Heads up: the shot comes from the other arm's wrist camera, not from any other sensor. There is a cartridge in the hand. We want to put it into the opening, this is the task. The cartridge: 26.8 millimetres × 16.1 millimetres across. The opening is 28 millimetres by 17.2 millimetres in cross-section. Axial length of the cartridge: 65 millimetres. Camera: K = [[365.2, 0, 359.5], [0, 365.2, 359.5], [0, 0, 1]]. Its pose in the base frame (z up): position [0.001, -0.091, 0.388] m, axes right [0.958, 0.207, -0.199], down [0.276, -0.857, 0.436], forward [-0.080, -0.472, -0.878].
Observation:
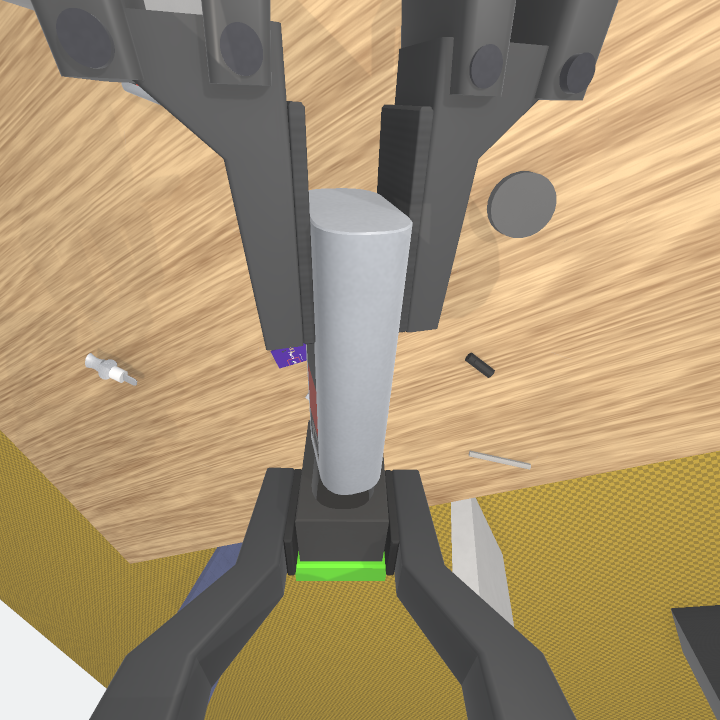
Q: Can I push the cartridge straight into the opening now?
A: Not yet. Twist the cartridge 15 deg clockwise, as seen from its tail end. Then push it straight in.

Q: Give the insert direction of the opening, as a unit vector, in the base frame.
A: [0.13, -0.98, -0.18]

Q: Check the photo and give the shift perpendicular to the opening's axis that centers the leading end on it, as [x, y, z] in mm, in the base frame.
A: [-0.1, 0.0, -0.2]

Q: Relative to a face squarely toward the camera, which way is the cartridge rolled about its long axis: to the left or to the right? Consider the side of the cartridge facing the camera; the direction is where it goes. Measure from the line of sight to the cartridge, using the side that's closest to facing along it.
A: Right
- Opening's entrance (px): (343, 463)
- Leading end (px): (344, 451)
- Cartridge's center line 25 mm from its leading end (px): (346, 384)
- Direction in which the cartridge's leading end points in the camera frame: [-0.04, 0.79, 0.61]
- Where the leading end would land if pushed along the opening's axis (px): (343, 464)
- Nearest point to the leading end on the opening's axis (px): (344, 451)
